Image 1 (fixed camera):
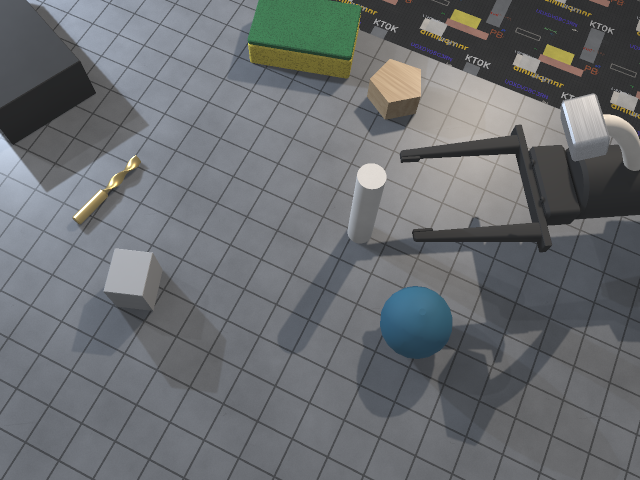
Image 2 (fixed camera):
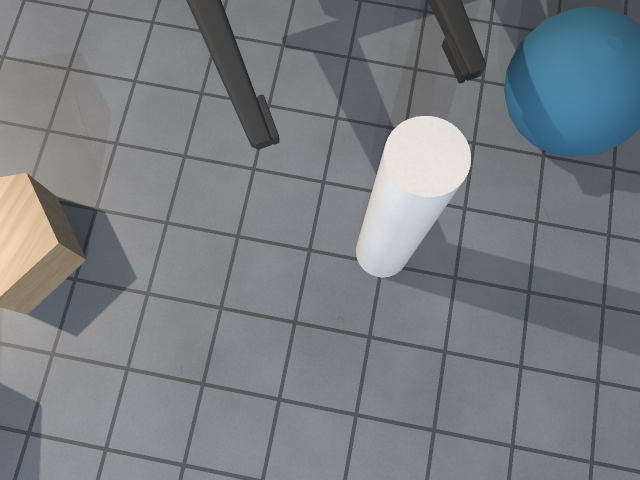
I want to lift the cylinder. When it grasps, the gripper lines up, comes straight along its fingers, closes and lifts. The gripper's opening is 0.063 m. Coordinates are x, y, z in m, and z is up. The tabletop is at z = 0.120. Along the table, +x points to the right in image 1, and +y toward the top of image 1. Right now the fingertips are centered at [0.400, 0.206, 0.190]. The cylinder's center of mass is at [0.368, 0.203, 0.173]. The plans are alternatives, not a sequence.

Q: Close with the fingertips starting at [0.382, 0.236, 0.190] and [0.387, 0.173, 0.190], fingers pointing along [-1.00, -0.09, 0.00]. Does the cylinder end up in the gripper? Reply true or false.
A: false

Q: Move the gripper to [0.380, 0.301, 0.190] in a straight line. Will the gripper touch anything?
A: No

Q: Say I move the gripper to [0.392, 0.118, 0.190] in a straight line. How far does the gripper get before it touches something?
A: All the way
